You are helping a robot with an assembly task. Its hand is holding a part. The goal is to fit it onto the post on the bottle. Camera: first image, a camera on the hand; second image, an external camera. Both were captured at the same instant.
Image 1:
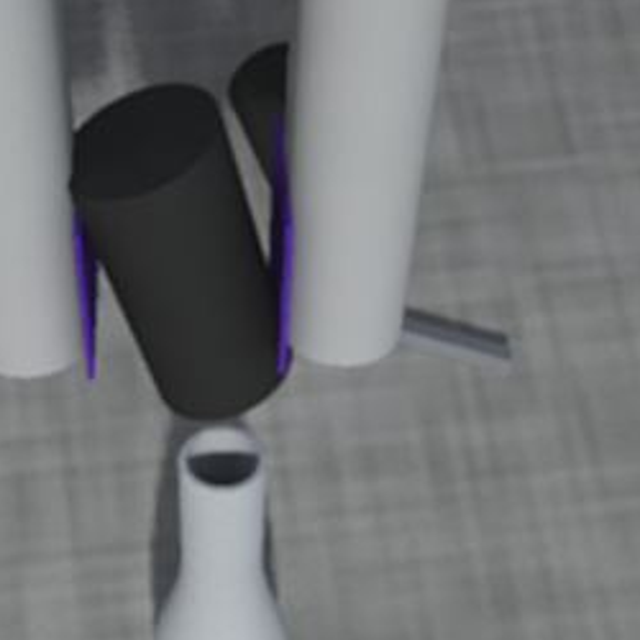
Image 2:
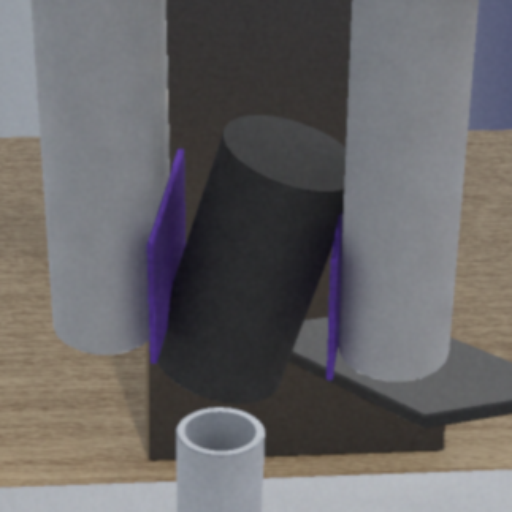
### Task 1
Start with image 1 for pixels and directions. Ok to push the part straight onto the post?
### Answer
No. Swing the part's back end 16 degrees to the right, pivoting on its leading end. Shift the part 3.1 mm toward the viewer. Then guide it straight on.

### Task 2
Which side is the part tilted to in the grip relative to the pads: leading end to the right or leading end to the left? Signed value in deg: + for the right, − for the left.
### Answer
16
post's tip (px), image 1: (222, 458)
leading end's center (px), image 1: (224, 369)
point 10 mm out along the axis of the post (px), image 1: (223, 399)
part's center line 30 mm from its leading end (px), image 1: (140, 143)
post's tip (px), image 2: (220, 430)
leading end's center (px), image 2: (215, 363)
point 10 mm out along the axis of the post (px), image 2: (221, 363)
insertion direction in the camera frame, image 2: [0.00, 0.88, 0.48]
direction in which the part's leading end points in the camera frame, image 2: [-0.27, 0.82, 0.51]
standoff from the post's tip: 11.8 mm
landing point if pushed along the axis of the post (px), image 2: (214, 444)
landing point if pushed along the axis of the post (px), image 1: (224, 439)
